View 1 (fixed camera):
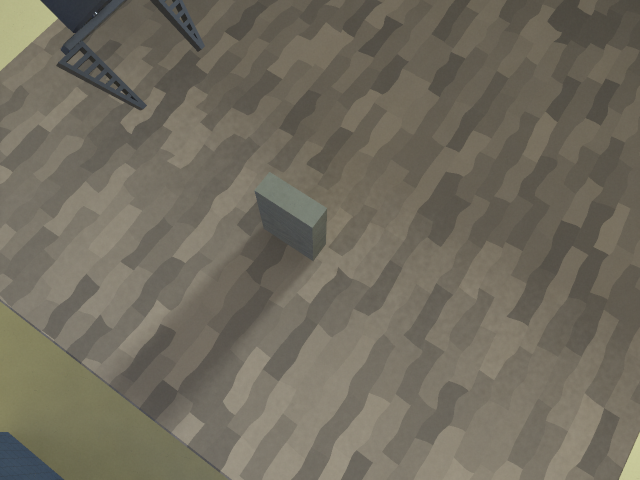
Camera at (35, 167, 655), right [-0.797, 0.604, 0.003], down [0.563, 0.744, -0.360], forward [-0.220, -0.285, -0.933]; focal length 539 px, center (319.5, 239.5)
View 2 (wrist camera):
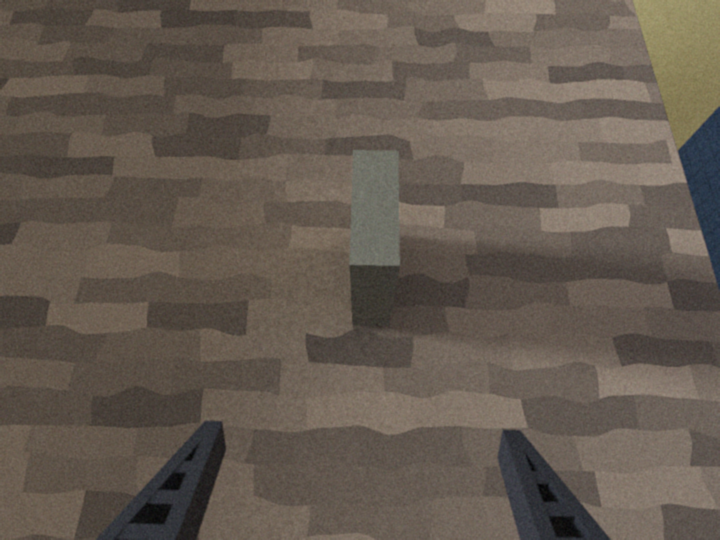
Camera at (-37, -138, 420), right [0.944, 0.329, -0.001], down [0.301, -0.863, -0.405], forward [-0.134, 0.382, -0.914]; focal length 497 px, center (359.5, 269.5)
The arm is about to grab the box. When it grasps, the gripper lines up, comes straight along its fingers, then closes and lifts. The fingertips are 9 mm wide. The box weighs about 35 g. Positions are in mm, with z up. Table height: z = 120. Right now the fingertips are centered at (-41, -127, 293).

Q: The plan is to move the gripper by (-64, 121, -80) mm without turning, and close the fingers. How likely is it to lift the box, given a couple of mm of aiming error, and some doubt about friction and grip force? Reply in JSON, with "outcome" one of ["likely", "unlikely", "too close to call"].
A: {"outcome": "unlikely"}

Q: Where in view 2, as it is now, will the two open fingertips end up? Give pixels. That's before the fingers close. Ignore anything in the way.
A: (252, 167) and (386, 170)

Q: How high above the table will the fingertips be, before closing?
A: 93 mm

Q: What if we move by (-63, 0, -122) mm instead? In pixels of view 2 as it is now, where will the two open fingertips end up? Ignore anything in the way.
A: (169, 415) and (307, 419)
